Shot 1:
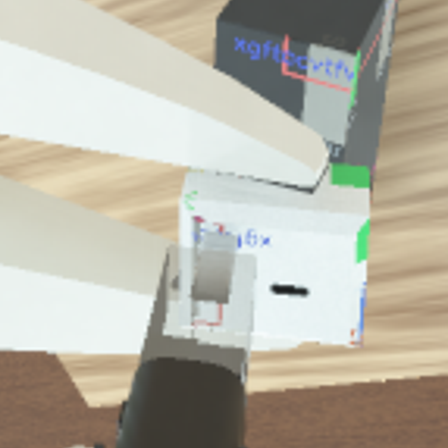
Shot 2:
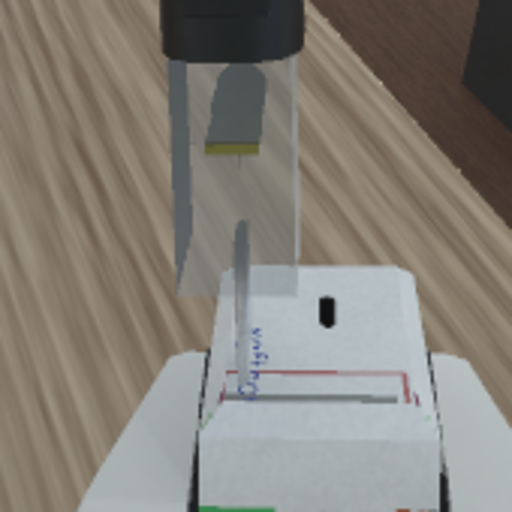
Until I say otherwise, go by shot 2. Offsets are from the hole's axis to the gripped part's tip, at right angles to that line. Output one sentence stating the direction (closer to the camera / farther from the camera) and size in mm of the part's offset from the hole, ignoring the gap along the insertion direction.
The part is 10.8 mm closer to the camera.
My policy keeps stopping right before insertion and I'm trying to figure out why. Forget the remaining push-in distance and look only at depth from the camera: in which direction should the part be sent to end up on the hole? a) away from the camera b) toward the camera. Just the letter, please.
a
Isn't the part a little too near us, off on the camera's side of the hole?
Yes
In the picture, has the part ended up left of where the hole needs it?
Yes
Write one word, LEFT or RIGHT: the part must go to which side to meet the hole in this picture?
RIGHT
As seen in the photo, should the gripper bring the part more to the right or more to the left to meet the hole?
It should bring it more to the right.
